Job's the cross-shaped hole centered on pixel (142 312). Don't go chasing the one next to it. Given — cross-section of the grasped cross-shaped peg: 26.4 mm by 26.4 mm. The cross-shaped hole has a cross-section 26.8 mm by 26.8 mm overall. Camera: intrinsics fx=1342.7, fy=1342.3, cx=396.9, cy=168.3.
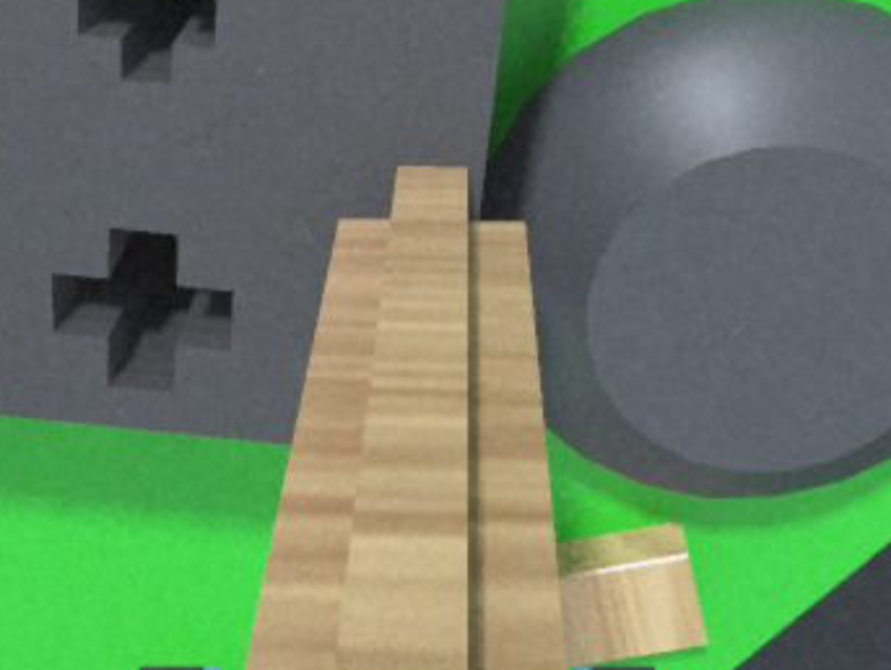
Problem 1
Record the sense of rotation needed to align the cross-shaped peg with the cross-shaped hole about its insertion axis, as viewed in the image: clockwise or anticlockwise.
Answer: clockwise
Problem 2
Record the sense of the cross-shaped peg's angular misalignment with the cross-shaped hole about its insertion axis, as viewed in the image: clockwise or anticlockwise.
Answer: anticlockwise
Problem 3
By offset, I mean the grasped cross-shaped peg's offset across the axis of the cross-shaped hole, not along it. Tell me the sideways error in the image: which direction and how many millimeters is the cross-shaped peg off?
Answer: Right, 38.4 mm
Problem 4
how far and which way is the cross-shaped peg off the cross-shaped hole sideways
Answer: 38.4 mm right
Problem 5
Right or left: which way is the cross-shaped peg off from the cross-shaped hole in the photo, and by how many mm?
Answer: Right, 38.4 mm
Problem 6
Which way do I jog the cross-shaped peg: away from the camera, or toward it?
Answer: away
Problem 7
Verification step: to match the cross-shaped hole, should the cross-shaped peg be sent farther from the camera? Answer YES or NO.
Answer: YES
